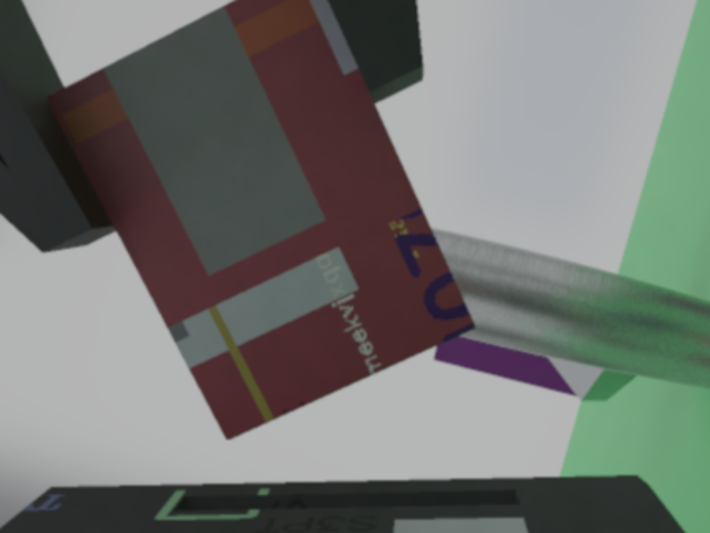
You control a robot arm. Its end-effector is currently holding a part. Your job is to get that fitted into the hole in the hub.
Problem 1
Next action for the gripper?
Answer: Tilt the part's rear end 23° right and 2° towards the camera, pivoting on its leading end. Move the part 0.6 mm left and 14.1 mm towards the camera. Then slide it straight in.
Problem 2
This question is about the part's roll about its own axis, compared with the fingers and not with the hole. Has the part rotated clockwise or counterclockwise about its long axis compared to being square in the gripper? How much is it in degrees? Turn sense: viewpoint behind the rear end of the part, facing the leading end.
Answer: 0°
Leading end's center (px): (350, 383)
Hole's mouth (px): (347, 500)
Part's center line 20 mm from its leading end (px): (246, 170)
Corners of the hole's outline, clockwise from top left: (184, 496), (515, 490), (520, 504), (173, 511)
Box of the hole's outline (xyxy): [173, 490, 520, 511]
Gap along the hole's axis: 5.7 mm
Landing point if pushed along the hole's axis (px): (353, 445)
